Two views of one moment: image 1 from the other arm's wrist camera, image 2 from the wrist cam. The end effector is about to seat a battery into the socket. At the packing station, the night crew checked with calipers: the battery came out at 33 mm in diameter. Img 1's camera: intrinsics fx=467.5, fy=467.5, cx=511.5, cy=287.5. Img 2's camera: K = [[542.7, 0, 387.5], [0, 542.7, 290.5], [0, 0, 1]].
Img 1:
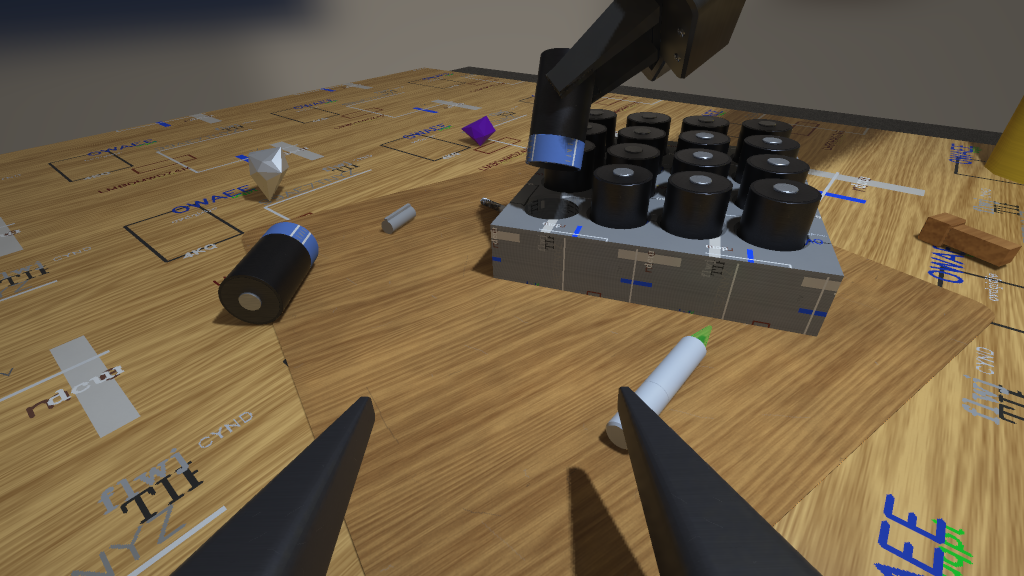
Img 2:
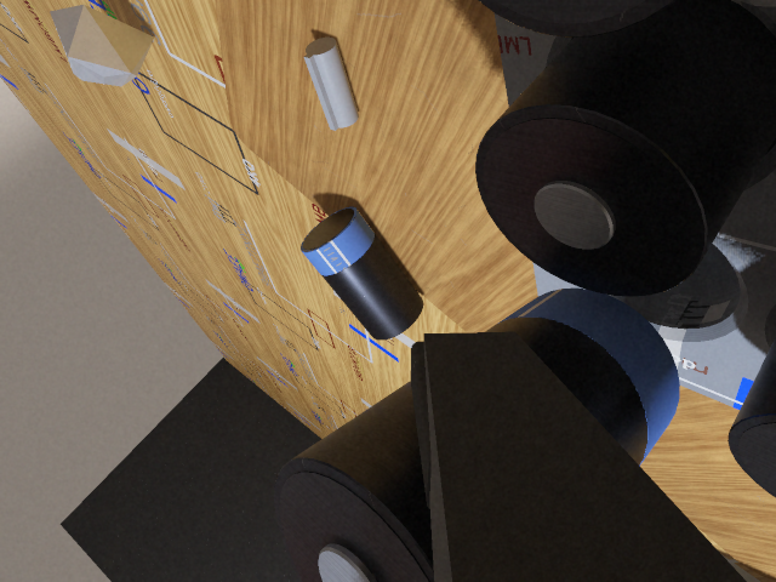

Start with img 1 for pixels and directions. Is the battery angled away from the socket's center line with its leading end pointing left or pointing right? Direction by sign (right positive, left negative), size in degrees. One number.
-7
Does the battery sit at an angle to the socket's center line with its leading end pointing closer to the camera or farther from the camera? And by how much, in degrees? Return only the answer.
closer, 27 deg
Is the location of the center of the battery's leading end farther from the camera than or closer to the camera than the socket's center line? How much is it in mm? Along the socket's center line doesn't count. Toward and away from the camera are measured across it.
farther, 0.2 mm
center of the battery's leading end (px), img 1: (552, 166)
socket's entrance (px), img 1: (551, 205)
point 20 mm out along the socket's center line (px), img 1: (552, 175)
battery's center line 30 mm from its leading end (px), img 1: (560, 114)
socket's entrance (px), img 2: (644, 279)
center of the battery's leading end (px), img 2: (586, 369)
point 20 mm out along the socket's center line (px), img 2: (598, 350)
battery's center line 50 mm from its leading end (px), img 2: (417, 529)
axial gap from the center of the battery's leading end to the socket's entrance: 24.9 mm
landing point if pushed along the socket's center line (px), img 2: (644, 278)
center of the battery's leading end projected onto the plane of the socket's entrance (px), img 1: (551, 205)
